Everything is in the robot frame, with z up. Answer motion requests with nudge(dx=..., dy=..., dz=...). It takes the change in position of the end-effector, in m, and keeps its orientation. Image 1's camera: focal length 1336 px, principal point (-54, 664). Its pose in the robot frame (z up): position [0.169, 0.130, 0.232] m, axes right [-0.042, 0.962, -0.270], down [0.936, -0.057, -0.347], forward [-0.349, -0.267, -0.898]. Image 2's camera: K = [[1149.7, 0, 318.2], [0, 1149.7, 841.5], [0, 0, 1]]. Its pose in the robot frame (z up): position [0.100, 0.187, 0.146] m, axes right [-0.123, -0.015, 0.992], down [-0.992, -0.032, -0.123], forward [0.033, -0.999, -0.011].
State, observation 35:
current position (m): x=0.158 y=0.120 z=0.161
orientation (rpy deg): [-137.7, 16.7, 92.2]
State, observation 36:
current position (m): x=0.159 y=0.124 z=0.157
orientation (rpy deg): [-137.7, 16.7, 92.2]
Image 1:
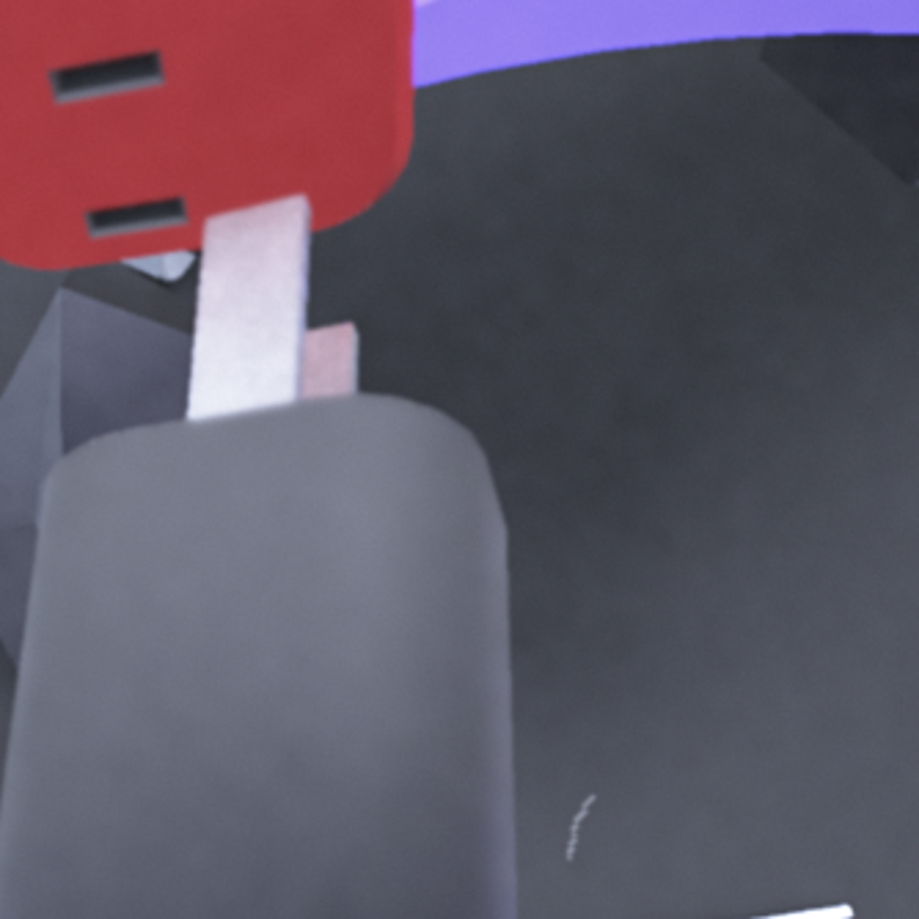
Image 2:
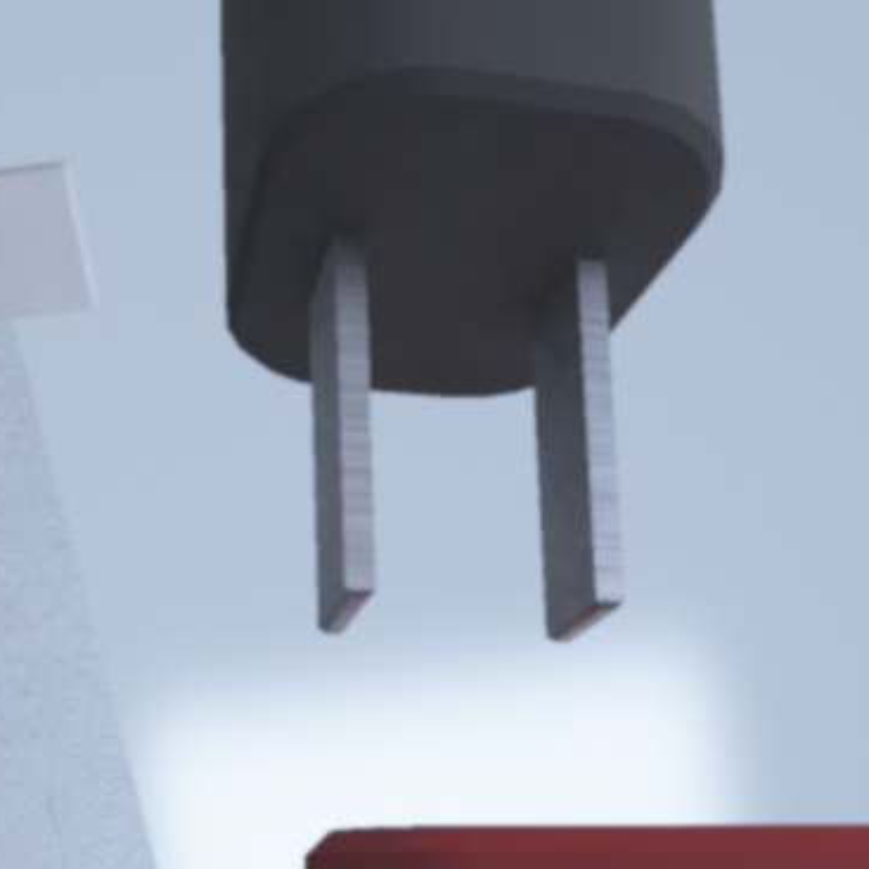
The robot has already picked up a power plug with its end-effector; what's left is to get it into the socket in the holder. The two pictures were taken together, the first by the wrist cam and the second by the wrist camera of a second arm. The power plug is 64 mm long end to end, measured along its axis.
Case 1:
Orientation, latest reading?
[-137.7, 16.7, 92.2]

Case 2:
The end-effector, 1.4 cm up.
nudge(dx=0.000, dy=0.000, dz=0.014)

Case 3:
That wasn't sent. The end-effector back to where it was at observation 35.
nudge(dx=-0.001, dy=-0.004, dz=0.004)
